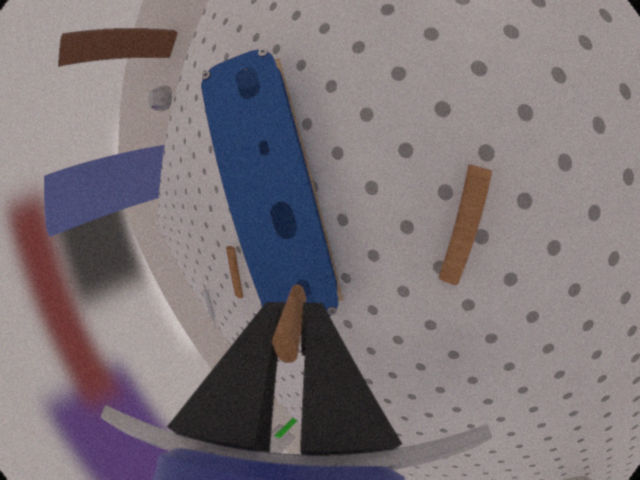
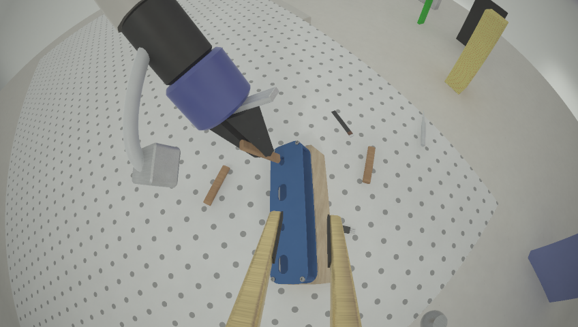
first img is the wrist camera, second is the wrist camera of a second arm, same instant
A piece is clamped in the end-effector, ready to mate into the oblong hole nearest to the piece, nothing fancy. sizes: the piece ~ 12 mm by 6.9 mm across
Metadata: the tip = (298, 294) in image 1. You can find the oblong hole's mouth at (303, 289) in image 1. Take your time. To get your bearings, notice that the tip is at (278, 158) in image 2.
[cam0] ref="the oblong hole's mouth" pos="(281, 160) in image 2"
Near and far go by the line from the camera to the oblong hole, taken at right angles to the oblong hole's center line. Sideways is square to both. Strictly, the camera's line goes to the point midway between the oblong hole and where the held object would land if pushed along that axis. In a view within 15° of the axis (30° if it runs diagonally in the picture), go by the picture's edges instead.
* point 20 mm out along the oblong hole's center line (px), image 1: (300, 305)
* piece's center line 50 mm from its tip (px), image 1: (288, 335)
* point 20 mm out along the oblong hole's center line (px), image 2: (272, 154)
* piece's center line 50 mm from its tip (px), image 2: (248, 147)
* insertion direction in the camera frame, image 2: [0.55, 0.39, 0.74]
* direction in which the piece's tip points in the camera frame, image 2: [0.61, 0.24, 0.75]
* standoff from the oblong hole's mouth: 1.0 cm
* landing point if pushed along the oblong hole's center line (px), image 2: (282, 161)
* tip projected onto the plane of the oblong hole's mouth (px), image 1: (300, 287)
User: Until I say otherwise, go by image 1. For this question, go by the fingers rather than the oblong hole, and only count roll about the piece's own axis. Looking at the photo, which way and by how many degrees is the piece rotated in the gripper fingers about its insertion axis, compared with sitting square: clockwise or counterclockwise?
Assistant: counterclockwise, 15°
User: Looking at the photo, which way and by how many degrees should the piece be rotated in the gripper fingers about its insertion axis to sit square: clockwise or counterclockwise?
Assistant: clockwise, 15°
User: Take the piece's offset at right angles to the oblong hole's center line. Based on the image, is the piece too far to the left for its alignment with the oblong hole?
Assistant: Yes
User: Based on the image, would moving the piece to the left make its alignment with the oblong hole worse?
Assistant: Yes
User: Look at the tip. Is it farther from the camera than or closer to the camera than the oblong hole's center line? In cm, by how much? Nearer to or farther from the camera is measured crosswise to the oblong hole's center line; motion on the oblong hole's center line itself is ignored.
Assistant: closer, 0.1 cm
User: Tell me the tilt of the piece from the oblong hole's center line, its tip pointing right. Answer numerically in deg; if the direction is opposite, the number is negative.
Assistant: 0
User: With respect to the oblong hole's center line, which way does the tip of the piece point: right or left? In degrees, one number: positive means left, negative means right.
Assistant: 0
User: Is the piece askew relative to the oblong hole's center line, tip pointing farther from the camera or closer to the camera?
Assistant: farther
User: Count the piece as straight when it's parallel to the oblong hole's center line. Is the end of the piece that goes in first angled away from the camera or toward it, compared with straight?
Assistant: away
